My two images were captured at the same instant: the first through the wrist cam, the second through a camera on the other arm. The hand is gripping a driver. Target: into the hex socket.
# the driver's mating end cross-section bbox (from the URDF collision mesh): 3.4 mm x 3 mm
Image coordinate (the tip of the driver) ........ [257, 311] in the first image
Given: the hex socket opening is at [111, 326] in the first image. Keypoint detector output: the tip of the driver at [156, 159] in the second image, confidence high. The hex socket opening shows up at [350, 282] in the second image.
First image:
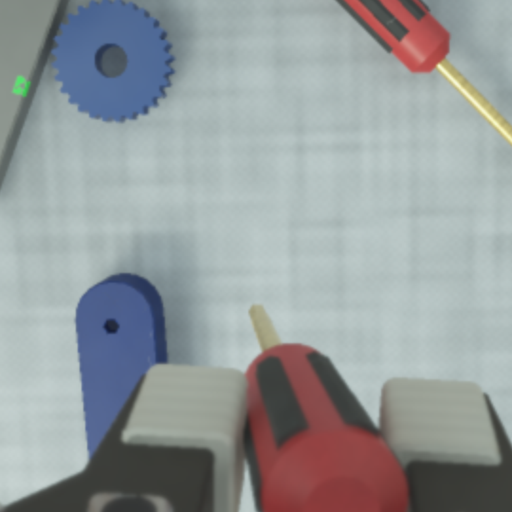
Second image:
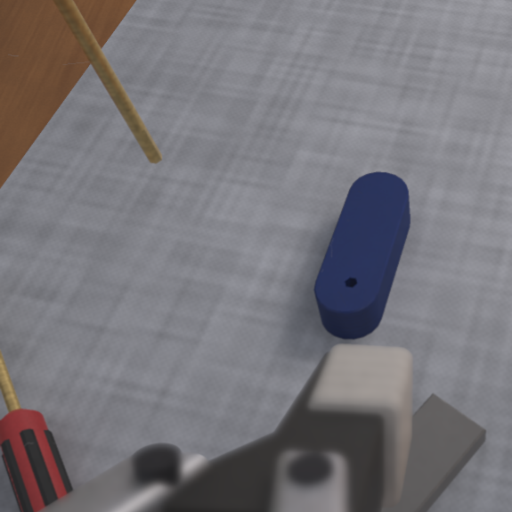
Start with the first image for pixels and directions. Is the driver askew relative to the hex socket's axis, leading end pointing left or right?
Left
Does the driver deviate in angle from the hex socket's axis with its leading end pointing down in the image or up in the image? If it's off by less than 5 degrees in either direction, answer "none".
none
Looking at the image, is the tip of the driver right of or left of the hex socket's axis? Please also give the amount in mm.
39.3 mm right
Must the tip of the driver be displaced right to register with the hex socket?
No
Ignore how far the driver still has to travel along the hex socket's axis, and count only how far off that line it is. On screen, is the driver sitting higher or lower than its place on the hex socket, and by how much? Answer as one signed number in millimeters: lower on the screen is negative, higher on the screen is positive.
+12.9 mm
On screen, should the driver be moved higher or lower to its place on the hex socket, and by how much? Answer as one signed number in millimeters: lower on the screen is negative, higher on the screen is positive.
-12.9 mm
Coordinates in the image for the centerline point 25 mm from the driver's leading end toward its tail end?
[267, 335]
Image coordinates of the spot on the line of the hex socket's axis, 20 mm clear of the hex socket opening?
[92, 342]
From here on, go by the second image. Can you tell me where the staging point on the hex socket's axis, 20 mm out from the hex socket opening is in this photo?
[343, 239]
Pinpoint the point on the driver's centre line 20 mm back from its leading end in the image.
[118, 94]
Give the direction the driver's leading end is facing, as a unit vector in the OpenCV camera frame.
[0.13, 0.56, 0.81]
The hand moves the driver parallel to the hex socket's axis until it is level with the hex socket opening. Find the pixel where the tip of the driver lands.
[211, 289]
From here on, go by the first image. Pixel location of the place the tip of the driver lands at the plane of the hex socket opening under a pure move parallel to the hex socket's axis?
[272, 274]
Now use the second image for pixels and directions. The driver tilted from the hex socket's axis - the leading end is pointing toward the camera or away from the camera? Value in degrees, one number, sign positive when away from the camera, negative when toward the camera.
-4
